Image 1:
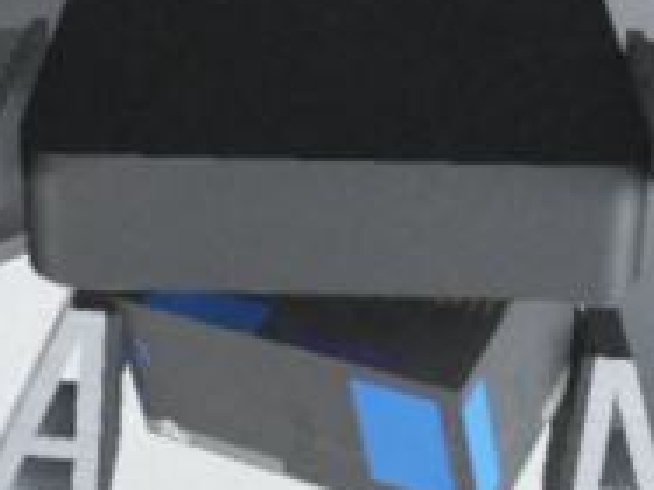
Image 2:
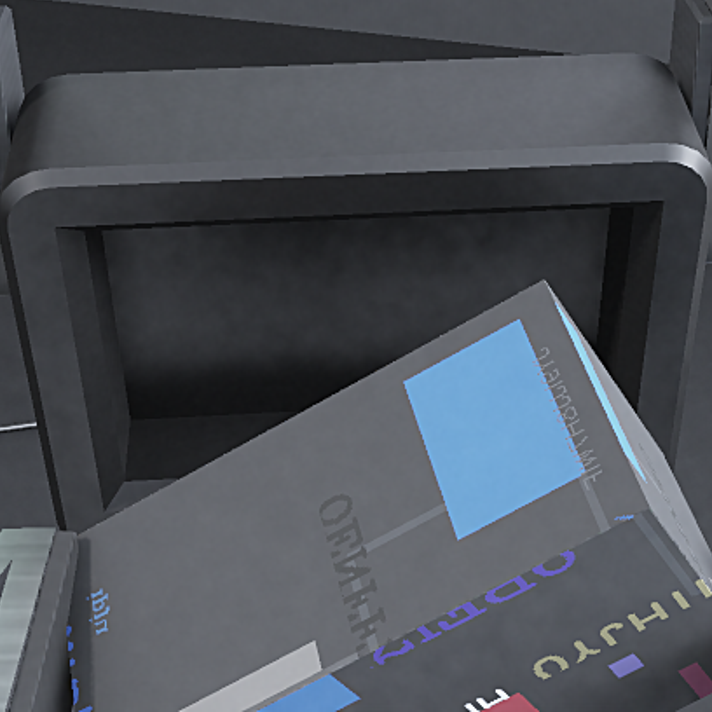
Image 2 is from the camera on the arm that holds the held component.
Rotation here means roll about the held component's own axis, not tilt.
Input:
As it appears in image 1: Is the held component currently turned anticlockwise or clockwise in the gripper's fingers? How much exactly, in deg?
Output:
27 deg clockwise
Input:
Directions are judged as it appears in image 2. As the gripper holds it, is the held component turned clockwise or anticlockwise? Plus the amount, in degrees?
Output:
27 deg anticlockwise
